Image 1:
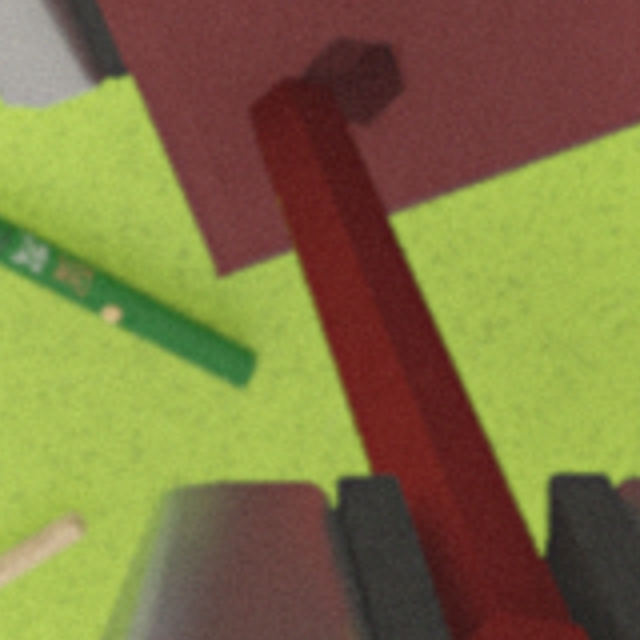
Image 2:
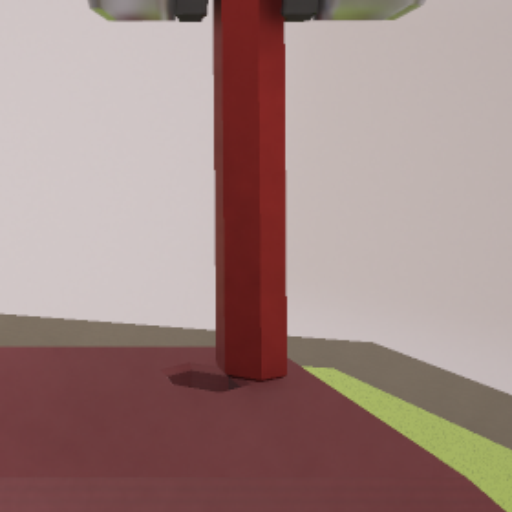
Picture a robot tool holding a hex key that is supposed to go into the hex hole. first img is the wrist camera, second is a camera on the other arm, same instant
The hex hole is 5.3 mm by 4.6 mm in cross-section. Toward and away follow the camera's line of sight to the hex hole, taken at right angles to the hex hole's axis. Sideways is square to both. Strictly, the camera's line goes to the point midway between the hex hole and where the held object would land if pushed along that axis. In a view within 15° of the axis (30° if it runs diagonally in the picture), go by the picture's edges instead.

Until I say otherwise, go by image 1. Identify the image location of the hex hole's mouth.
(355, 87)

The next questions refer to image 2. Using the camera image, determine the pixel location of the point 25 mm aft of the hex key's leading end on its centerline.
(247, 25)

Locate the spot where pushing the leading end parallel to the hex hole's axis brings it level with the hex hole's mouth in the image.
(250, 376)

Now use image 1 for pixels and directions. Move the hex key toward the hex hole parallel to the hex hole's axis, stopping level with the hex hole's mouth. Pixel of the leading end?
(292, 111)

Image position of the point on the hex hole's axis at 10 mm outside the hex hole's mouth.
(408, 205)

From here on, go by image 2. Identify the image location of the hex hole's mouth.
(204, 376)

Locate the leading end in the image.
(250, 373)

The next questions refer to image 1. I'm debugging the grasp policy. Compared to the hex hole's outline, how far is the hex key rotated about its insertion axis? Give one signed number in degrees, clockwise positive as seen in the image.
6°

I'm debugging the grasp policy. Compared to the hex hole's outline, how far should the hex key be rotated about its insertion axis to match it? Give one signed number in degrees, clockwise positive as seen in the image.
-6°

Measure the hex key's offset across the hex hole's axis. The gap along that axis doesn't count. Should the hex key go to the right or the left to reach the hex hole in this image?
The right

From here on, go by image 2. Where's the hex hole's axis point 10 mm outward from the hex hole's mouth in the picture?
(207, 239)

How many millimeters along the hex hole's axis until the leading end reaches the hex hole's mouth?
0.2 mm

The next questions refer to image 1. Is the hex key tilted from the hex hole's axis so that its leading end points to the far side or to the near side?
Near side

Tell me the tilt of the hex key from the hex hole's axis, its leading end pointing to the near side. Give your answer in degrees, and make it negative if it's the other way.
2

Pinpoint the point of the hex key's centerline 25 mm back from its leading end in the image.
(453, 521)

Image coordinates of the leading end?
(293, 114)

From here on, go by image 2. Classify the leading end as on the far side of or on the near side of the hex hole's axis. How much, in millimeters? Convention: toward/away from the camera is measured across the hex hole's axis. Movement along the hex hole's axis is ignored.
Far side, 1.3 mm

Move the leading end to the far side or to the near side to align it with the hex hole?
Near side

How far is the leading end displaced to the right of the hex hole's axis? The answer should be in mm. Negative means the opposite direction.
3.1

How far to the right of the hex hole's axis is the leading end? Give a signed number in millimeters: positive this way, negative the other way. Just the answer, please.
3.1
